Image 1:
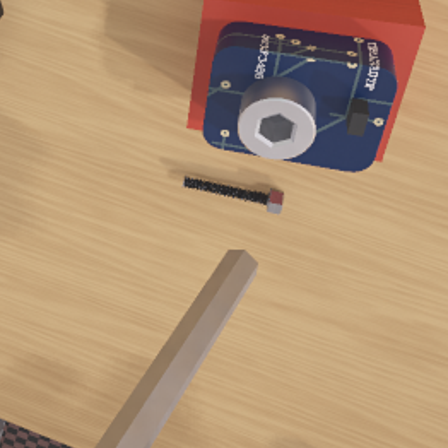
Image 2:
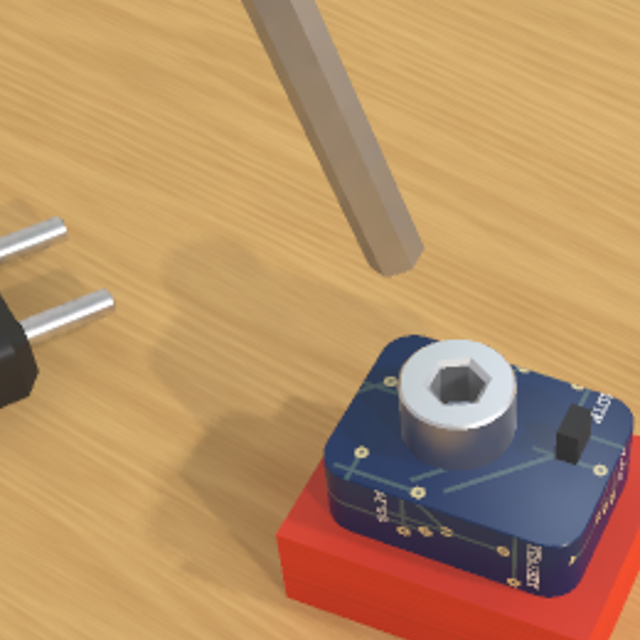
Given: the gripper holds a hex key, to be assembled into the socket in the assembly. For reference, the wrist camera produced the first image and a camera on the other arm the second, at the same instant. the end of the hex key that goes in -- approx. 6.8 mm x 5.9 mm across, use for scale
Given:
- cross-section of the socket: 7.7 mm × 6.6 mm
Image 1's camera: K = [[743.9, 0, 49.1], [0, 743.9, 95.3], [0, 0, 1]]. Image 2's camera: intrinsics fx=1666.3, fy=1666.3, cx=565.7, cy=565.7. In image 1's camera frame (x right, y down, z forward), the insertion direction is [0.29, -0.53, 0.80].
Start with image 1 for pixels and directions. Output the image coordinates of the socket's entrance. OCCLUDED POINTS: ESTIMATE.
(275, 130)
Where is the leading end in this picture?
(243, 260)
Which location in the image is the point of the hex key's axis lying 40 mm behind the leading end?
(135, 427)
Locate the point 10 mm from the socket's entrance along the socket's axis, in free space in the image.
(273, 159)
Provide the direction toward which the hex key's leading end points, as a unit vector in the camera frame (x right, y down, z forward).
[0.58, -0.48, 0.66]
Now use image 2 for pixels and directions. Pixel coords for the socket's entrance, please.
(457, 381)
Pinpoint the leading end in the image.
(398, 259)
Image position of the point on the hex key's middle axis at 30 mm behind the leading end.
(296, 41)
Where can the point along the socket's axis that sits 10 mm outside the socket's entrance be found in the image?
(456, 330)
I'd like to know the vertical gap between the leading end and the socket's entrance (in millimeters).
30.2 mm
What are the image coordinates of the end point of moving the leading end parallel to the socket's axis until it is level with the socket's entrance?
(407, 425)
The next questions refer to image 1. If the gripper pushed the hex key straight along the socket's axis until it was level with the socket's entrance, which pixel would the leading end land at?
(254, 162)
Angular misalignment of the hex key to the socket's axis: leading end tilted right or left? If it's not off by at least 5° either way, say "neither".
Right
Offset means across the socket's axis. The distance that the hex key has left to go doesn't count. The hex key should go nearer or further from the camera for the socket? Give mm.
Nearer, 9.1 mm.
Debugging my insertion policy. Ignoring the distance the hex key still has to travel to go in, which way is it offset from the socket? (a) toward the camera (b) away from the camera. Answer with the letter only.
b
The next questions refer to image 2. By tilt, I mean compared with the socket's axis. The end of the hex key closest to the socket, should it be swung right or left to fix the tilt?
It should be swung left.
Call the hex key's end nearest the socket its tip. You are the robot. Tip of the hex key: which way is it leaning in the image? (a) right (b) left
a
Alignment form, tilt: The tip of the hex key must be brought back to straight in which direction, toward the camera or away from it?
The tip must be brought back 6° away from the camera.
